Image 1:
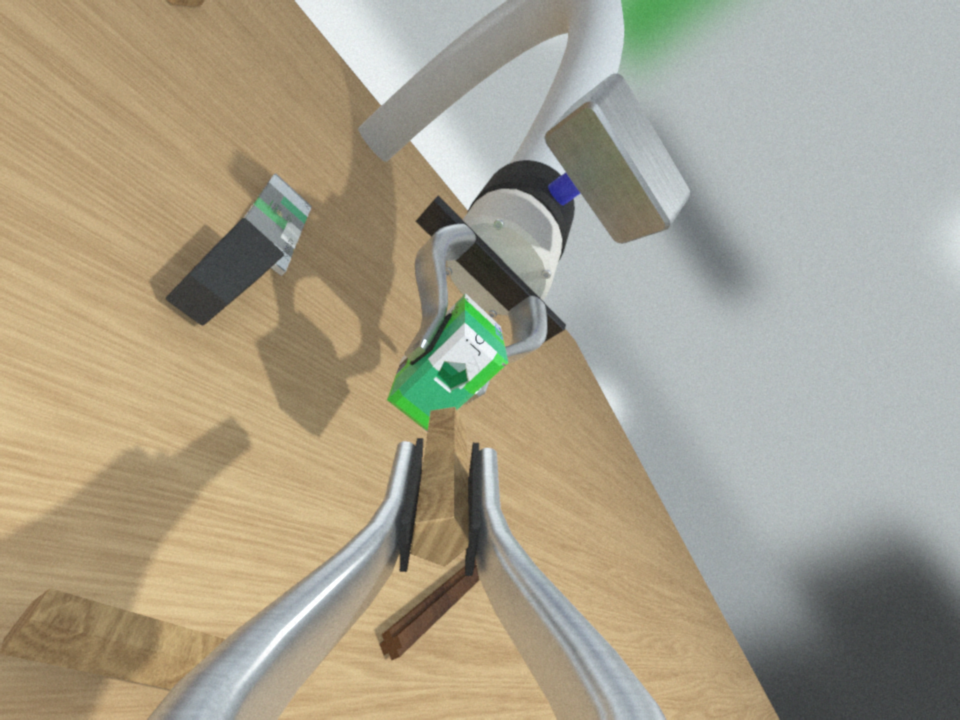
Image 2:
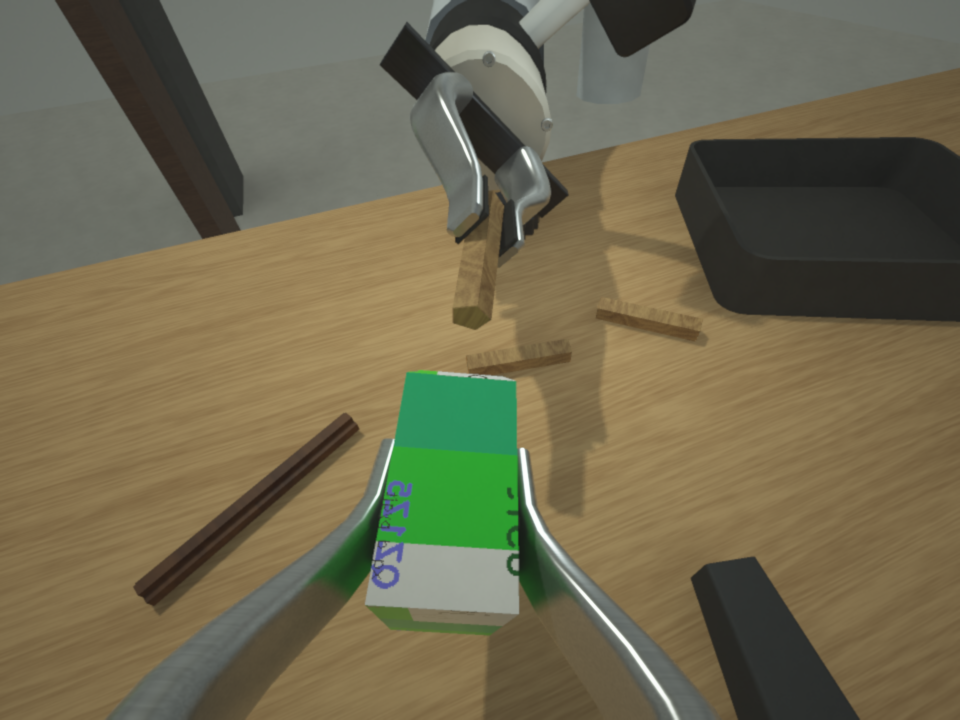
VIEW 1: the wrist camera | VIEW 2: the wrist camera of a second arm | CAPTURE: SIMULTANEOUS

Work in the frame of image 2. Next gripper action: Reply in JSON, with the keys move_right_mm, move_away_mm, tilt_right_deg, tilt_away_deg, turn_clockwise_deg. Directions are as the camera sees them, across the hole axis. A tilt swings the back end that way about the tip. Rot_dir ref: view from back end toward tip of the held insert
{"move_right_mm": 0.0, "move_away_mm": -1.6, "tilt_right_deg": -3, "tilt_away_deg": 5, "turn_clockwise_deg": 17}
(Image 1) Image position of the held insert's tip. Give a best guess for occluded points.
(445, 423)
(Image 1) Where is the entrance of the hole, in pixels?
(452, 375)
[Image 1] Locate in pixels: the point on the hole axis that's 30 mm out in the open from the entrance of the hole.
(449, 420)
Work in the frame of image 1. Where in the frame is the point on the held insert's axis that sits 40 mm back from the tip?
(440, 511)
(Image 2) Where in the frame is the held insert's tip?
(469, 318)
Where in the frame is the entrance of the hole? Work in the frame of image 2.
(462, 408)
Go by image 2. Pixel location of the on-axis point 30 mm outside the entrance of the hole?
(470, 313)
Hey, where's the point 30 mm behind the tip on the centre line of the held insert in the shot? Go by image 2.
(480, 242)
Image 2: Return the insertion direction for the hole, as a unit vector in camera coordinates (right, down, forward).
[-0.04, 0.80, -0.60]
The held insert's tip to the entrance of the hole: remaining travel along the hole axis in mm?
29.8 mm
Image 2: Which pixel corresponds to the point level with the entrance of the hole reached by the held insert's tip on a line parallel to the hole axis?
(462, 411)
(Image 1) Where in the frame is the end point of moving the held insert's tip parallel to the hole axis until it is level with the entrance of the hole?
(449, 378)
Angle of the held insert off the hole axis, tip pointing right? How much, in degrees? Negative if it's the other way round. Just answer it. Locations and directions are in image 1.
-1
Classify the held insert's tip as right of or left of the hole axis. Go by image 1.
Left
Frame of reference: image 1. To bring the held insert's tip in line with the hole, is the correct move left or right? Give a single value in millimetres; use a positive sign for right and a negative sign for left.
1.0
